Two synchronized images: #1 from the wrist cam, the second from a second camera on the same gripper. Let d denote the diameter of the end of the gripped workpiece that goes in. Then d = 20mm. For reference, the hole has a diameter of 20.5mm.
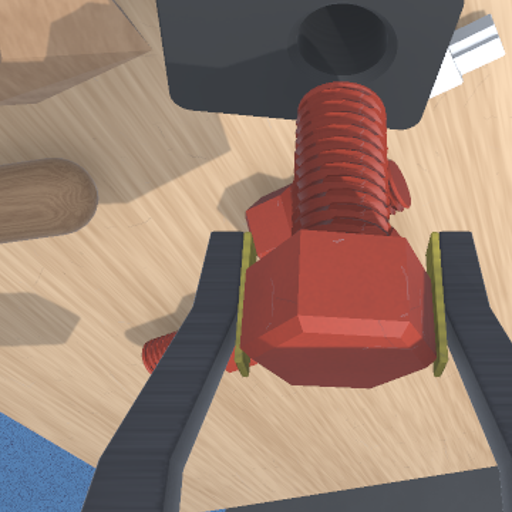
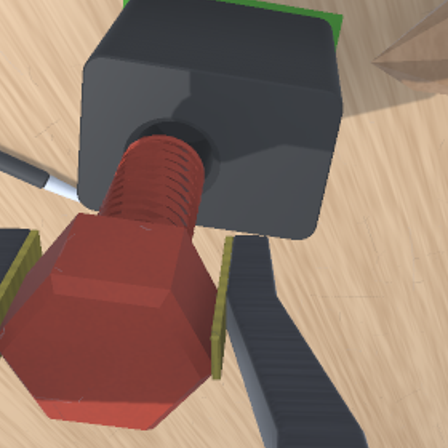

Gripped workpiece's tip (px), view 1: [341, 111]
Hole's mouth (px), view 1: [342, 48]
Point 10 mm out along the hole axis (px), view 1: [342, 82]
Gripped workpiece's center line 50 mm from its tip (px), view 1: [340, 319]
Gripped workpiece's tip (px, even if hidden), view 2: [163, 170]
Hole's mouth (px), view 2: [171, 161]
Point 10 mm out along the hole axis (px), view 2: [165, 182]
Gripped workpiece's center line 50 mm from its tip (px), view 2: [114, 326]
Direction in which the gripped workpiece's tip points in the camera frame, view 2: [0.01, -0.45, 0.89]
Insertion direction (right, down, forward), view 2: [0.01, -0.44, 0.90]
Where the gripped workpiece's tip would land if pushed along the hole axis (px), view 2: [172, 142]
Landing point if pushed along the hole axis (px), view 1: [341, 66]

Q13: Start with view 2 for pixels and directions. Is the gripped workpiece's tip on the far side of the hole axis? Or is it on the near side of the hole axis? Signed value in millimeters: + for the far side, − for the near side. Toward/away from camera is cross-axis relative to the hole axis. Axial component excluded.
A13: -5

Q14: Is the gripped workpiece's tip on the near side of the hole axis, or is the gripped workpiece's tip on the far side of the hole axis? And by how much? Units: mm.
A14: Near side, 5 mm
